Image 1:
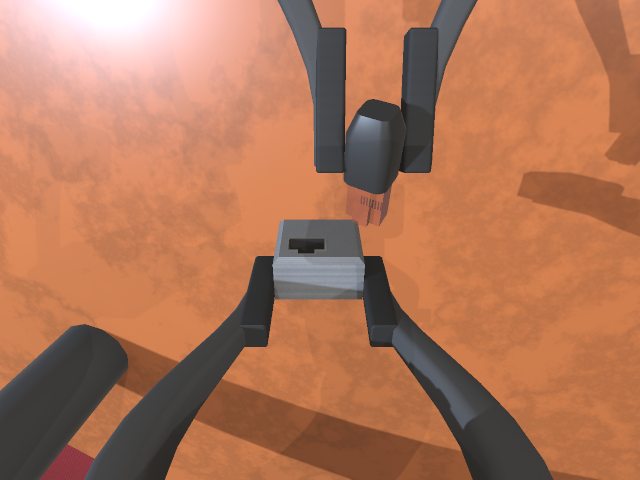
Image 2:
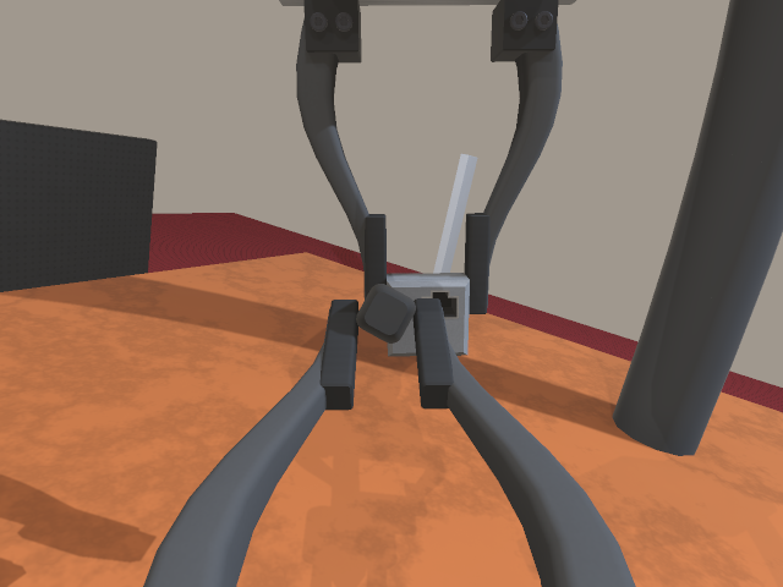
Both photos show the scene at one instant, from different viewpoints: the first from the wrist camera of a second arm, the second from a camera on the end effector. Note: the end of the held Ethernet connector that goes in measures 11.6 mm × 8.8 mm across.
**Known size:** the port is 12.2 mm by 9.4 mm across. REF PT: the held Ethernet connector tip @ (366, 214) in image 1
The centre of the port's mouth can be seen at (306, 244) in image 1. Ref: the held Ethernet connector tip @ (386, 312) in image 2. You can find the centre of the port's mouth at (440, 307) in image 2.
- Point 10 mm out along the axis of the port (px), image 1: (306, 218)
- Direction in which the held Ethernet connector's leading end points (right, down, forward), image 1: [0.00, 0.69, 0.73]
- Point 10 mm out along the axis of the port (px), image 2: (443, 315)
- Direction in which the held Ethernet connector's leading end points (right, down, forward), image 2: [-0.01, 0.03, 1.00]
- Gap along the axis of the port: 12.3 mm
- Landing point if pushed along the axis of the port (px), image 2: (386, 303)
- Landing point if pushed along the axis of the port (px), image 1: (364, 246)
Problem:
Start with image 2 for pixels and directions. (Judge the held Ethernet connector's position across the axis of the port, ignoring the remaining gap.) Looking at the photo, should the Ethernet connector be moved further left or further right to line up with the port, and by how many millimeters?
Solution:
Further right, 19.5 mm
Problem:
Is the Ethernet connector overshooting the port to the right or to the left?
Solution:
left
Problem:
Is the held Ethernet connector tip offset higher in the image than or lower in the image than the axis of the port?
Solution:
Higher
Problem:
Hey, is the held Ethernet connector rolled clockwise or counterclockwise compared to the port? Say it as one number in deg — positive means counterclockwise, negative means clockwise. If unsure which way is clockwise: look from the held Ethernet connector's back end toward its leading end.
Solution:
-29
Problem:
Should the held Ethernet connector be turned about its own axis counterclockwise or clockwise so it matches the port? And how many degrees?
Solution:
Counterclockwise, 29°
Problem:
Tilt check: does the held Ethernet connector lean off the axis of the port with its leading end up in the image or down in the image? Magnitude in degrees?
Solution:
Down, 15°
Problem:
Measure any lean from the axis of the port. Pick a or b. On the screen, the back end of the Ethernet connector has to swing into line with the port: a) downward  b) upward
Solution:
a
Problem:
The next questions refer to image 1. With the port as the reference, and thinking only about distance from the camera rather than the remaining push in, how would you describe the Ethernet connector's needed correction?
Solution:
Further from the camera
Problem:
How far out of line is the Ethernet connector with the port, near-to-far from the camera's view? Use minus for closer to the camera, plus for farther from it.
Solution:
-0.7 mm
